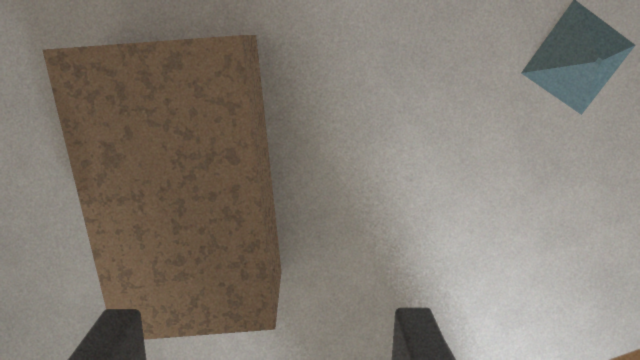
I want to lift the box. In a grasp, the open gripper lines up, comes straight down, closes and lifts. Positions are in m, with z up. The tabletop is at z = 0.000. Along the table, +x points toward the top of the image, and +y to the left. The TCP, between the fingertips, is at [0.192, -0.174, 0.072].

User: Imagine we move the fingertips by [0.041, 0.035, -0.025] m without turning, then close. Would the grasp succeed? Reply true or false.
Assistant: false

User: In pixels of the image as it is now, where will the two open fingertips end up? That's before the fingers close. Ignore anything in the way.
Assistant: [42, 174] and [273, 175]
